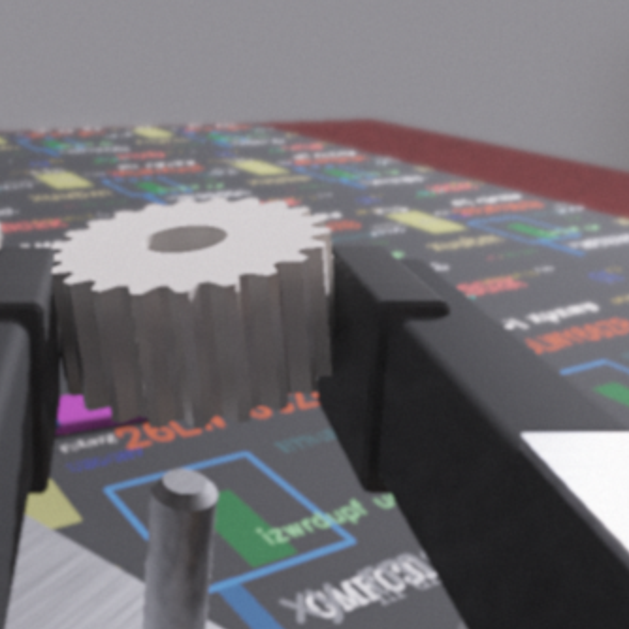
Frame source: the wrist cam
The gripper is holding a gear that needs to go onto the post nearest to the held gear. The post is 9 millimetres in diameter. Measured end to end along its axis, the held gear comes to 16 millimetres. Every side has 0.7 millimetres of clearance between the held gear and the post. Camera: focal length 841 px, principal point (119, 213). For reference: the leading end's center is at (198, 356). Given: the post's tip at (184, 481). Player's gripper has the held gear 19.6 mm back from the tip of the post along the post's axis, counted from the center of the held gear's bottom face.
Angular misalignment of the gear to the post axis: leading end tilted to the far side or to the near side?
far side
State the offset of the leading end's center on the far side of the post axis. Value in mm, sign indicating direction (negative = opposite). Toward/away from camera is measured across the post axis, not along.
-3
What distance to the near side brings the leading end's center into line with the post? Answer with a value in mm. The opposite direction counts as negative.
-3
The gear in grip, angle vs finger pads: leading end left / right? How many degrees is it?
8 degrees right
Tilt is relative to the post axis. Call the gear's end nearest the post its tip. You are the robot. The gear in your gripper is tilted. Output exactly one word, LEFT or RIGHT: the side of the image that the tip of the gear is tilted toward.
RIGHT
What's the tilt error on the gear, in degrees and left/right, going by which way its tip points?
10° right
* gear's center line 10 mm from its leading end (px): (189, 282)
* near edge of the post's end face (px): (183, 493)
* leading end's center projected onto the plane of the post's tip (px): (188, 495)
